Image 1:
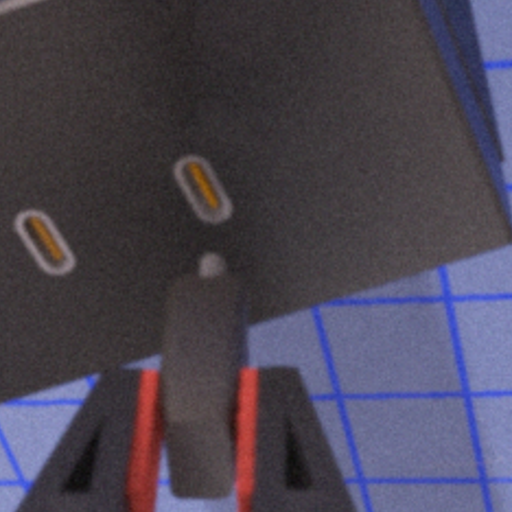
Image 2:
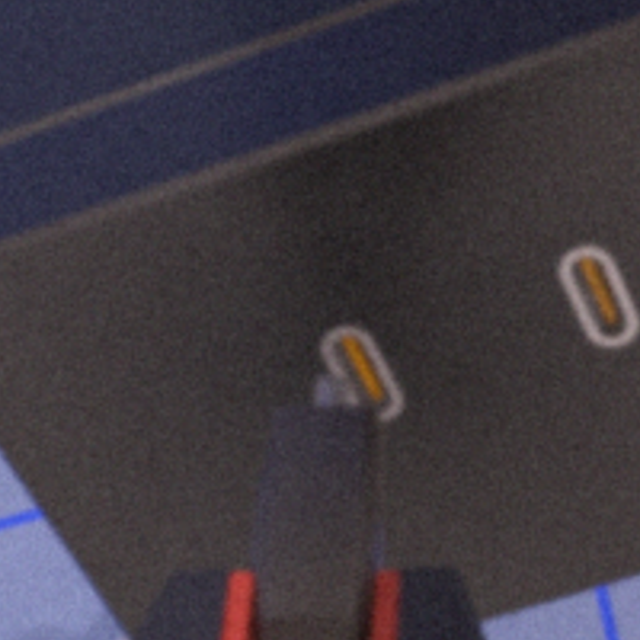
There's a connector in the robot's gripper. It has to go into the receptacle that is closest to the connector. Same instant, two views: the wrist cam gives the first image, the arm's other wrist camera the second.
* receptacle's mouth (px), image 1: [203, 190]
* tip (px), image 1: [213, 281]
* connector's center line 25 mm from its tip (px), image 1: [200, 449]
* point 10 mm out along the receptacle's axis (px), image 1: [197, 243]
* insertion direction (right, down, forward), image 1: [-0.02, -0.53, 0.85]
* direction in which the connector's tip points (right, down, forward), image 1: [-0.02, -0.53, 0.85]
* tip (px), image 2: [333, 415]
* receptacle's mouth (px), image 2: [362, 374]
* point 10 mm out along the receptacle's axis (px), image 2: [357, 454]
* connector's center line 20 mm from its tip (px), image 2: [317, 604]
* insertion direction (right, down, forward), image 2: [-0.02, -0.53, 0.85]
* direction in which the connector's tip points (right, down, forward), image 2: [-0.02, -0.53, 0.85]
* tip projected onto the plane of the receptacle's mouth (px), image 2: [340, 328]
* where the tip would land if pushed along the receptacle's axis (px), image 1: [218, 221]
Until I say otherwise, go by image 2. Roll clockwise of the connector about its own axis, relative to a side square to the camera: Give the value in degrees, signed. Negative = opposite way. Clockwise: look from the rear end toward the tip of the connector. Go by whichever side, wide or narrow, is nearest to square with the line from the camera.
-6
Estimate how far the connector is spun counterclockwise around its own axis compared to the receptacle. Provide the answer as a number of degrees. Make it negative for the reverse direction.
-22
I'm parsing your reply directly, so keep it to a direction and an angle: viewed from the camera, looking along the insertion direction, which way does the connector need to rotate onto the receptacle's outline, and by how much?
counterclockwise 22°
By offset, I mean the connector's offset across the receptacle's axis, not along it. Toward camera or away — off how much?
4.5 mm toward the camera.
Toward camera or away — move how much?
4.5 mm away from the camera.
